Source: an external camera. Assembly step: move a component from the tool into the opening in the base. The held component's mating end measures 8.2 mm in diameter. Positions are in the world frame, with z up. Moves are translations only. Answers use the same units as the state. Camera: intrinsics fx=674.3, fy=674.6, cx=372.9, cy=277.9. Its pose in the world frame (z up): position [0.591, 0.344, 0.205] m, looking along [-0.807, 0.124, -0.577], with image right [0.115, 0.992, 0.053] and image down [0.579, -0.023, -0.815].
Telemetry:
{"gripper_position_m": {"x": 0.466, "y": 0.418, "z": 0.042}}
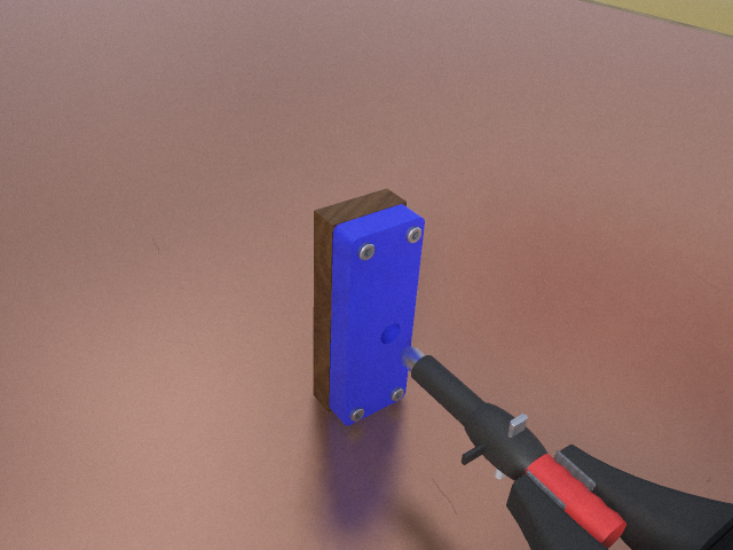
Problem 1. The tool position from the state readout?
{"x": 0.466, "y": 0.418, "z": 0.042}
